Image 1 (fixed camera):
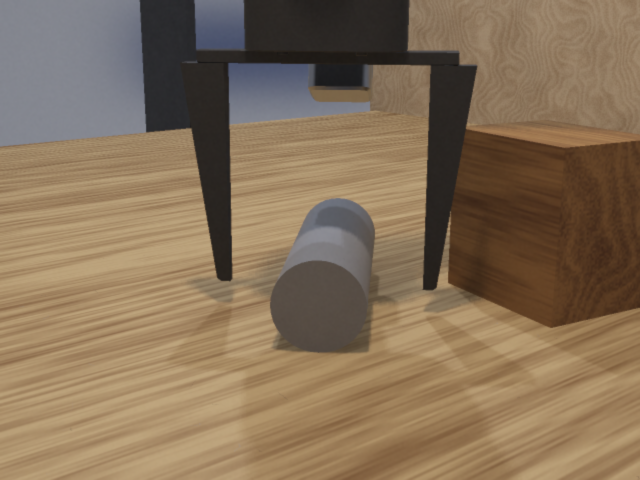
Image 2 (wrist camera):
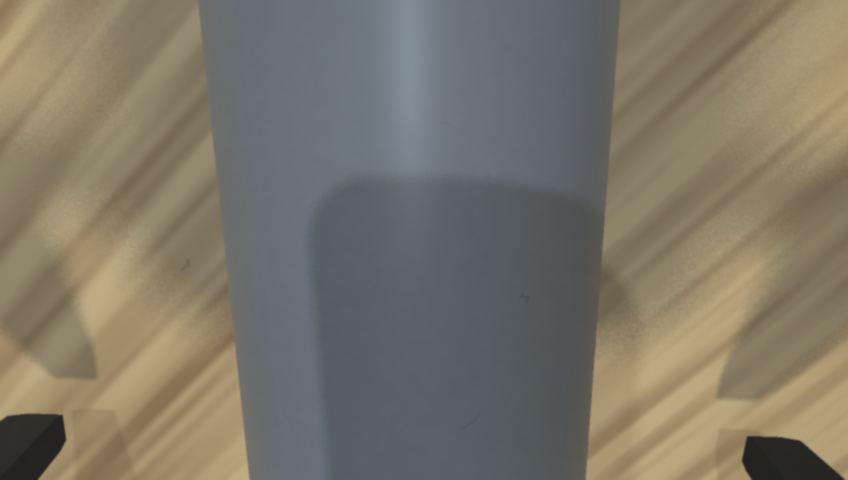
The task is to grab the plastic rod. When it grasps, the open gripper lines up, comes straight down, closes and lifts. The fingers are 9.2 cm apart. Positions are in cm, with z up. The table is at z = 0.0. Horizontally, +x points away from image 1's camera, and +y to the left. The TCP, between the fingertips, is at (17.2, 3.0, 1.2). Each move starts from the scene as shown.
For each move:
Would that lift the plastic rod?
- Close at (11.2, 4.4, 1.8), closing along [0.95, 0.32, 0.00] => No.
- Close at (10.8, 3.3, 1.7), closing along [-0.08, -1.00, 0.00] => No.
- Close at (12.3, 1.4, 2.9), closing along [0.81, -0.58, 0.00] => No.
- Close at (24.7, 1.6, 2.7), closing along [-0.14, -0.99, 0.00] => No.
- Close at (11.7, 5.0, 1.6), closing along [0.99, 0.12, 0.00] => No.
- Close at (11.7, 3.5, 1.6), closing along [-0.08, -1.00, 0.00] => Yes.
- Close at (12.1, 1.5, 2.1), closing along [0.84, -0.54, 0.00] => No.
